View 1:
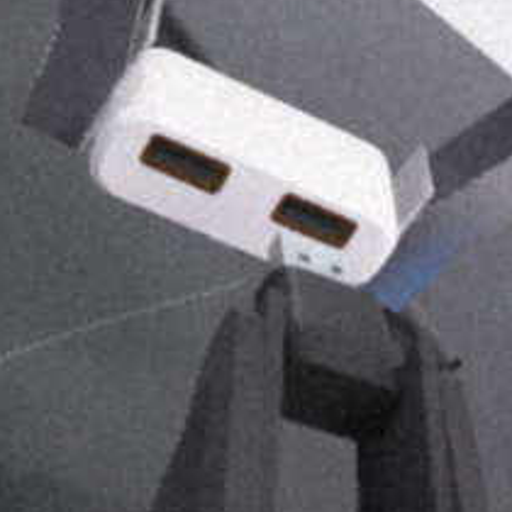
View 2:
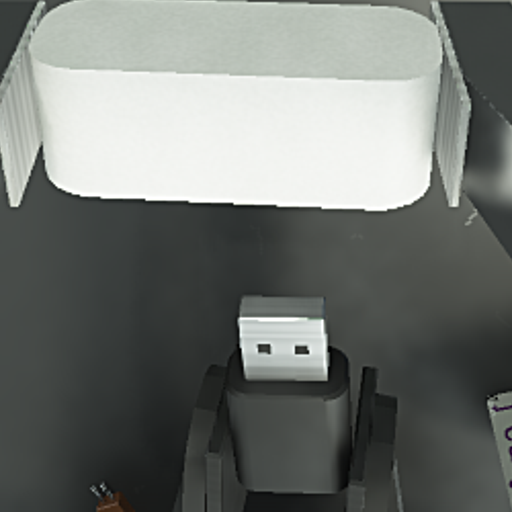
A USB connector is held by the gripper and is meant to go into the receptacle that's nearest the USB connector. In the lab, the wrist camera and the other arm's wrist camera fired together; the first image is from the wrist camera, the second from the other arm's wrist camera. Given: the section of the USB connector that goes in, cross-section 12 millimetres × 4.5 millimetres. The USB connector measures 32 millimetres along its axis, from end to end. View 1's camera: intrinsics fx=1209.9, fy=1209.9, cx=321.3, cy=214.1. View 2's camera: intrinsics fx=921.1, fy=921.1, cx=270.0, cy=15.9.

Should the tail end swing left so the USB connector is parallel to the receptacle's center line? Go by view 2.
yes
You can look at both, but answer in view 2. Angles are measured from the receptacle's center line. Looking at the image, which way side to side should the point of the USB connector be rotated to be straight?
Right
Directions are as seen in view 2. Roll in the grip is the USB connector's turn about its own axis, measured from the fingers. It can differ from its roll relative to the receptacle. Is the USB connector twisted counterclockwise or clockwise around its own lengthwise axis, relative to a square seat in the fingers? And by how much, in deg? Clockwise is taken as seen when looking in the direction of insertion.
clockwise, 6 degrees
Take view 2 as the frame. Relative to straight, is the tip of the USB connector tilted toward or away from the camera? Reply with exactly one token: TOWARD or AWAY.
AWAY
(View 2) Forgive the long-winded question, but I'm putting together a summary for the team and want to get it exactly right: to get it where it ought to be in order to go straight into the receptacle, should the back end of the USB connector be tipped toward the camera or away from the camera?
Away
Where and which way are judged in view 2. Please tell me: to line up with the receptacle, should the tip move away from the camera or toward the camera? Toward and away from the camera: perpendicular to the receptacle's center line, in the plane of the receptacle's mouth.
away
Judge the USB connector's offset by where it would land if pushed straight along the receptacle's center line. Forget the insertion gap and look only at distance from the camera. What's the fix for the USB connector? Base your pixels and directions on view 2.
Move it away from the camera.
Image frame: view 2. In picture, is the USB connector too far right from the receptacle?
No
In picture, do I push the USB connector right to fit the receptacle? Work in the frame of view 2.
Yes
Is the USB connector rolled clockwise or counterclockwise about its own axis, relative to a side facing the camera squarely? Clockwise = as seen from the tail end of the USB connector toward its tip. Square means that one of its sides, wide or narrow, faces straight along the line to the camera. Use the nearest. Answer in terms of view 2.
counterclockwise
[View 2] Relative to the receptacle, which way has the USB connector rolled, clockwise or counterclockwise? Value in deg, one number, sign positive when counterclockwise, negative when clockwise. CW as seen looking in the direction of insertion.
1
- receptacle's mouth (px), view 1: (314, 221)
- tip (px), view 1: (309, 251)
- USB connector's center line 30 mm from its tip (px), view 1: (332, 390)
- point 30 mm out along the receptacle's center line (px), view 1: (319, 340)
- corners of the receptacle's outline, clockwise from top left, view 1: (288, 195), (354, 225), (339, 246), (274, 217)
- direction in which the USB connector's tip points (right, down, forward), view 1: [-0.11, -0.57, 0.82]
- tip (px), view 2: (281, 306)
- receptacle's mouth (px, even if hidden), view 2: (317, 183)
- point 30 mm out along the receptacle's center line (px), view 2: (312, 341)
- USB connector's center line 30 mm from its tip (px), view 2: (293, 453)
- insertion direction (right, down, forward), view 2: [0.00, -0.88, -0.48]
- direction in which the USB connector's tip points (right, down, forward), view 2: [-0.07, -0.89, -0.45]
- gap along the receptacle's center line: 18 mm
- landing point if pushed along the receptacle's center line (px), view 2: (282, 208)
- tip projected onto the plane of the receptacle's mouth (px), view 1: (306, 186)
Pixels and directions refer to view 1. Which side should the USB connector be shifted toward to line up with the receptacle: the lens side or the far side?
the far side
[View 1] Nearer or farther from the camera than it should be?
nearer
